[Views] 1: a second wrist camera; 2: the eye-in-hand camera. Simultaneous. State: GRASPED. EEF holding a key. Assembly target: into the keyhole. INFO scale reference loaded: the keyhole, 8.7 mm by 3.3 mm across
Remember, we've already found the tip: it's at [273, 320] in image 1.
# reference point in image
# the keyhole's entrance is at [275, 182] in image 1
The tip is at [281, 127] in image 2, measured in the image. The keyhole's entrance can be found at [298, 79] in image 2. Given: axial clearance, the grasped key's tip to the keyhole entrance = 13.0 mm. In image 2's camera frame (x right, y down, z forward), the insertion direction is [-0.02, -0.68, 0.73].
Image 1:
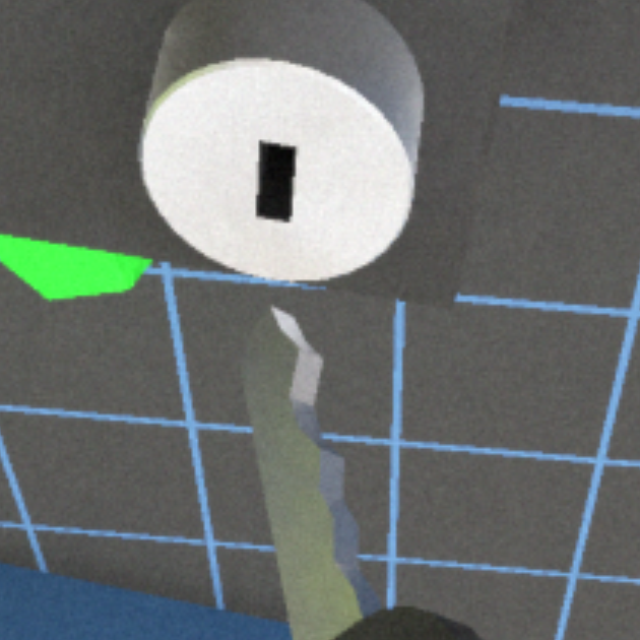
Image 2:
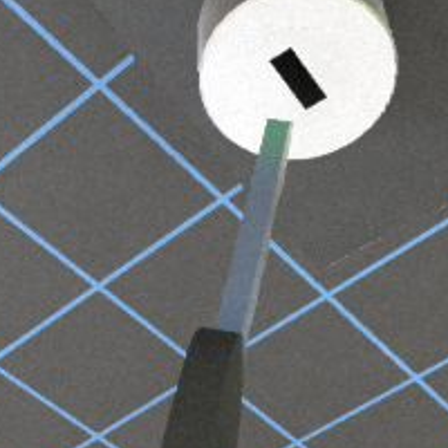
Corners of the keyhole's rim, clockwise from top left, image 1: [259, 139], [297, 146], [291, 222], [255, 216]
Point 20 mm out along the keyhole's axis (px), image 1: [245, 355]
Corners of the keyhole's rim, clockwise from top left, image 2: [268, 60], [291, 46], [327, 97], [305, 110]
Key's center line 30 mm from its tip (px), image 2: [231, 341]
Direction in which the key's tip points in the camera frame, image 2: [0.20, -0.79, 0.58]
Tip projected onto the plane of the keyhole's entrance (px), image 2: [273, 68]
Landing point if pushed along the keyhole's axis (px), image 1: [292, 212]

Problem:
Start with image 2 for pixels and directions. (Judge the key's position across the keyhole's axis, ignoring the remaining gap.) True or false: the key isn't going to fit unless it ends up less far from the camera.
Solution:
False

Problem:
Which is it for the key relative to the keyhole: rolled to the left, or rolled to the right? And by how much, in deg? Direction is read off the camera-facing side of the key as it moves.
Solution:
Right, 35°

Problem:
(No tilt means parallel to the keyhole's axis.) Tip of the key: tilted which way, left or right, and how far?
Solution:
14° to the right

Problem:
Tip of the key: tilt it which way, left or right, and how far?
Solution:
14° to the left

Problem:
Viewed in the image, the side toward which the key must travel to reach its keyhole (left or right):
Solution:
Right

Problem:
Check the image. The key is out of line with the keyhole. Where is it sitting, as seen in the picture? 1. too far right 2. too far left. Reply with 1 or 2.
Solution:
2

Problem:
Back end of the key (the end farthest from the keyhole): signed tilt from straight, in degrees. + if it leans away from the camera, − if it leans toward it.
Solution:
8°
